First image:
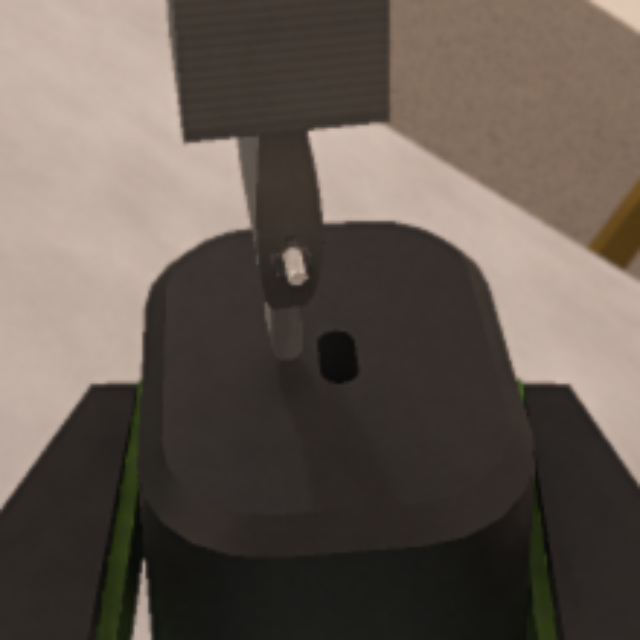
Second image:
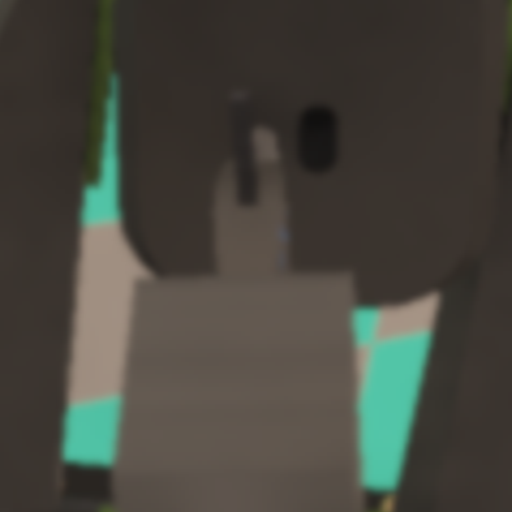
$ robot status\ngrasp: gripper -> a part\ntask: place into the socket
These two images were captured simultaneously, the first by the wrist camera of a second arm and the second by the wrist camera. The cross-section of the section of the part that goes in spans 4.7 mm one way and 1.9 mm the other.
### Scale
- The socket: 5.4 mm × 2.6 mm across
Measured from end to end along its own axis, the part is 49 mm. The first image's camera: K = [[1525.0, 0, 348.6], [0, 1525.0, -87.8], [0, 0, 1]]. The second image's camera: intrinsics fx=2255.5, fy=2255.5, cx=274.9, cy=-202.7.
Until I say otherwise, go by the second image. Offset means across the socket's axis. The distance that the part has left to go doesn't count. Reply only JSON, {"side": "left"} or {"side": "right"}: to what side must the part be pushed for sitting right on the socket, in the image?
{"side": "right"}
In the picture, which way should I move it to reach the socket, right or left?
right
